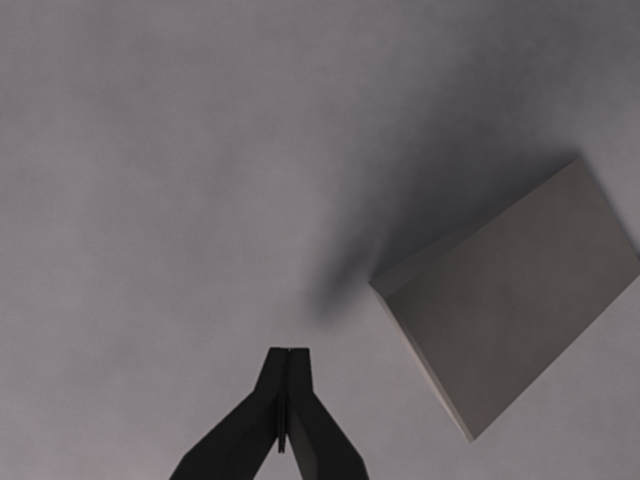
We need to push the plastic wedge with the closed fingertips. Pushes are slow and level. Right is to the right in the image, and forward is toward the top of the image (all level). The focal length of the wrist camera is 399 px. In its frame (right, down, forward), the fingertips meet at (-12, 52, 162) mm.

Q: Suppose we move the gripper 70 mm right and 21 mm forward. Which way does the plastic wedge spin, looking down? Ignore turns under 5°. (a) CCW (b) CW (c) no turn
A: c

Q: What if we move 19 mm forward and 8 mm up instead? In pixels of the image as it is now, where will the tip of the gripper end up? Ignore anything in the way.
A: (287, 326)
